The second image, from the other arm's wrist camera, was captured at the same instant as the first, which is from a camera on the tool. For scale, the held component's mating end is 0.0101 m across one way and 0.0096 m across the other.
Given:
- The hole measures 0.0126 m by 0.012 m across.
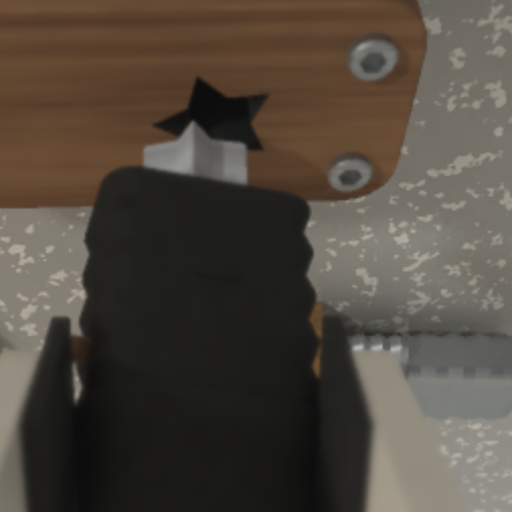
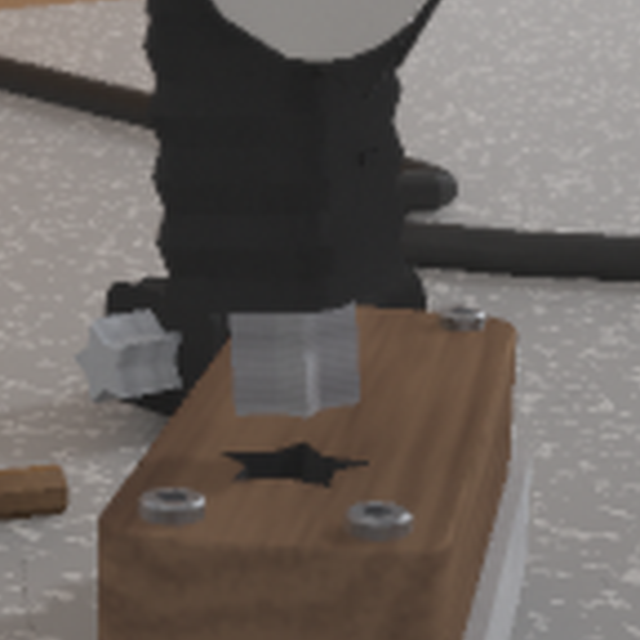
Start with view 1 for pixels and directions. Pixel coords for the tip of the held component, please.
(195, 155)
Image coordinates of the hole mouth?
(215, 124)
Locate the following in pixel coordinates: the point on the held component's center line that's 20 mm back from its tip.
(195, 324)
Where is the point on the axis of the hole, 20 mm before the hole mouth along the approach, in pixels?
(229, 274)
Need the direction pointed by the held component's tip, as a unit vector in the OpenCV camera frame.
[0.00, -0.87, 0.50]
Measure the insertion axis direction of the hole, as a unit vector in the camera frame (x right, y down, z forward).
[-0.05, -0.82, 0.57]
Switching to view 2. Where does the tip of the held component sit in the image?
(293, 405)
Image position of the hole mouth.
(291, 464)
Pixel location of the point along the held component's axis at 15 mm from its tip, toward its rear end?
(283, 213)
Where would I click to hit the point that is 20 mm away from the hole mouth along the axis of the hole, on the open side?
(298, 209)
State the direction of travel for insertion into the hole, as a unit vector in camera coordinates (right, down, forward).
[-0.03, 0.93, 0.37]
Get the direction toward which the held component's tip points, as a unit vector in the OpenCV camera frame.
[0.05, 0.95, 0.31]
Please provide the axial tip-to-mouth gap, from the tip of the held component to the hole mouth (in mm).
4 mm
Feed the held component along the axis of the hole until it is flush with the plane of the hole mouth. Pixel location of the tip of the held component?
(292, 456)
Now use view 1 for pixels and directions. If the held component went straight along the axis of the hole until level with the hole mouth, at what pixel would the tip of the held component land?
(193, 127)
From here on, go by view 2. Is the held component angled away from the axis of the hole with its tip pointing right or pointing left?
right
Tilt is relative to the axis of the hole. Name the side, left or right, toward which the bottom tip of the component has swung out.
right
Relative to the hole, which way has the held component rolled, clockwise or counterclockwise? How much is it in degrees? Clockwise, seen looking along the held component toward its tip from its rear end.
clockwise, 14 degrees
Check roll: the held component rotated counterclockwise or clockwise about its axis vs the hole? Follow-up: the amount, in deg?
clockwise, 14 degrees
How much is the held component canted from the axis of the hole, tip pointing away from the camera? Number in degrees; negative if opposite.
-4
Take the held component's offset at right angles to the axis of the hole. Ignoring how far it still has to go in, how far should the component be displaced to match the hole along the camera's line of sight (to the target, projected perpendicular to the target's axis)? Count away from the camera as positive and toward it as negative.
-2 mm
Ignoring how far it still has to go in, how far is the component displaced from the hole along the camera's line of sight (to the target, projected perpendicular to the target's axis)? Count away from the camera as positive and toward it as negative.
+2 mm
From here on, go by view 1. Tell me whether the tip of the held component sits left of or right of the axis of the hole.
left
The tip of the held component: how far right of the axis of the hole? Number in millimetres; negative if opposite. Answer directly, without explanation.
-2
